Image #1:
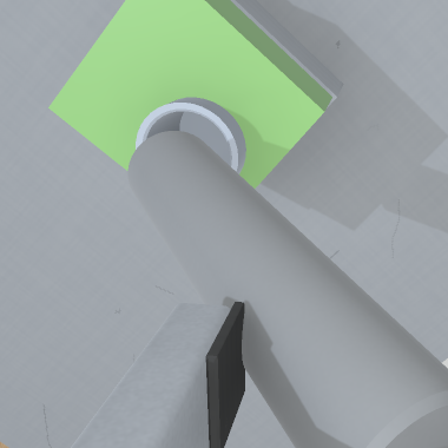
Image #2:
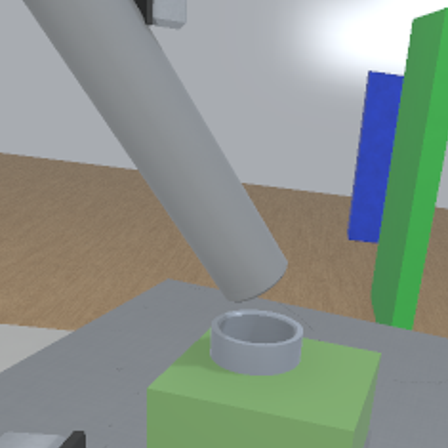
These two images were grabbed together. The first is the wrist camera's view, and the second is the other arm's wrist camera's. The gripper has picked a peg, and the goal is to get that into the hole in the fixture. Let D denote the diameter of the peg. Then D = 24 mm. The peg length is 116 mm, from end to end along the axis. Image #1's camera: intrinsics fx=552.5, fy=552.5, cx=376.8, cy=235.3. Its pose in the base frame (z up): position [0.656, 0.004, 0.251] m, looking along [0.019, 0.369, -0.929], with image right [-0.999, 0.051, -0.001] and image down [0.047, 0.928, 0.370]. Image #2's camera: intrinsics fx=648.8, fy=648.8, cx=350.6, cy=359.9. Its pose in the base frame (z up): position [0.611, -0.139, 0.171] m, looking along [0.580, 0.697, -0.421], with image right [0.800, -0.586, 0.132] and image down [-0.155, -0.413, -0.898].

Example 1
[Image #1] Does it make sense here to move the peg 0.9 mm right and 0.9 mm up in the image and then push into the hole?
Not yet. That move goes the wrong way. Tilt the peg's rear end 34 degrees left and 7 degrees up in the image, pivoting on its tip. Shift the peg 0.9 mm left and 0.9 mm up in the image. Then push it straight in.
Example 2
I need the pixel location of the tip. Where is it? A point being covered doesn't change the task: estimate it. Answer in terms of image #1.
(172, 170)
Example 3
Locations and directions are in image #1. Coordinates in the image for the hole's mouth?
(187, 154)
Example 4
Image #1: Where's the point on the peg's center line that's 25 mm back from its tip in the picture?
(201, 205)
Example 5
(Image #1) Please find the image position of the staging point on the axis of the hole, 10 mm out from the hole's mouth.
(176, 162)
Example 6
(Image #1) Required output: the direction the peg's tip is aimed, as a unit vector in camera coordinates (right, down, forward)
[-0.55, -0.43, 0.72]
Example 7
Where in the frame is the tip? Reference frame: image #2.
(257, 281)
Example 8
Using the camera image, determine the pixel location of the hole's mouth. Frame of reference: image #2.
(257, 326)
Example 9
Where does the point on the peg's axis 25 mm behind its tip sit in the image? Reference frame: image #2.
(217, 218)
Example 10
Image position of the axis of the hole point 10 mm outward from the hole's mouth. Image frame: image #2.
(260, 299)
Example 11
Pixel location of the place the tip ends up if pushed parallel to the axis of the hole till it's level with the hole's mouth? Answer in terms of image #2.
(254, 326)
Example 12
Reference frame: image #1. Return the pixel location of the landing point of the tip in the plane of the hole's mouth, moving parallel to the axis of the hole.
(190, 157)
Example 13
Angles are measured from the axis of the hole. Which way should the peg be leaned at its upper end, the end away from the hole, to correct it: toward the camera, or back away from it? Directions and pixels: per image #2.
Back away from it
